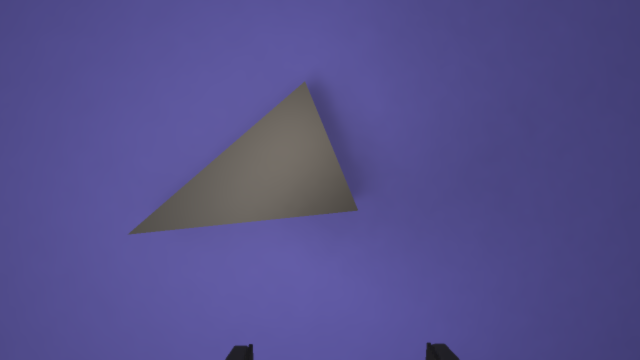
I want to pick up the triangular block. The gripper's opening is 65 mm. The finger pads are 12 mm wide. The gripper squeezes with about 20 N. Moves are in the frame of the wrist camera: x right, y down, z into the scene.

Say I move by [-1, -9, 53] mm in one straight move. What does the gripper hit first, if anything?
Nothing
